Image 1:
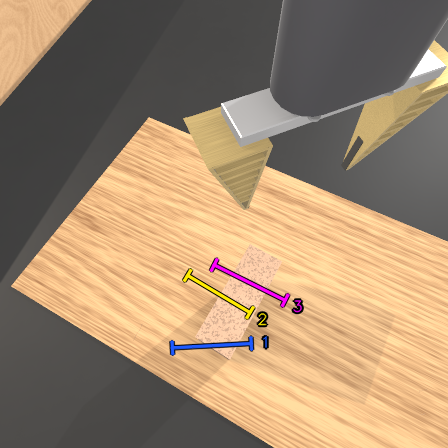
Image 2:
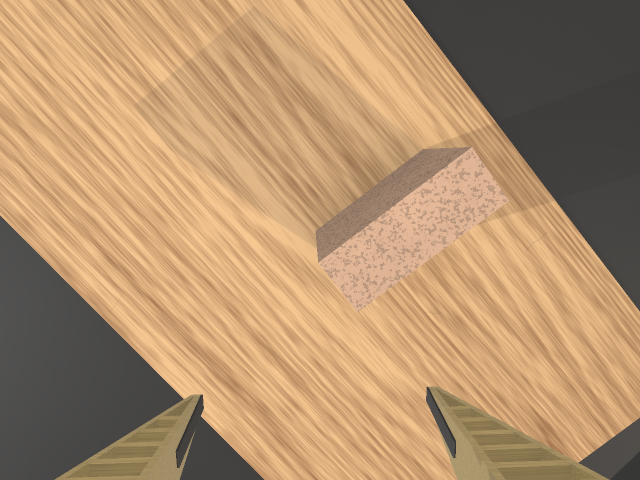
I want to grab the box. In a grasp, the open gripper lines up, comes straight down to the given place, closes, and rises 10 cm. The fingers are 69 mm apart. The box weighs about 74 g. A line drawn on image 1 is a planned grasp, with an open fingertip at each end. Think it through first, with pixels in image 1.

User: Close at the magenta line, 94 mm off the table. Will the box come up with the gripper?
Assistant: Open fingertips: [214, 264] and [285, 300]
Way in: clear.
The fingers overlap it by 4 mm from their tips.
Width at the pads: 32 mm
Once gripped, the pads press on it head-on.
Weight: about 74 g
Center of mass: [238, 306], 16 mm horizontally from the middle of where it's gripped
The pads can hold that.
Answer: Yes.
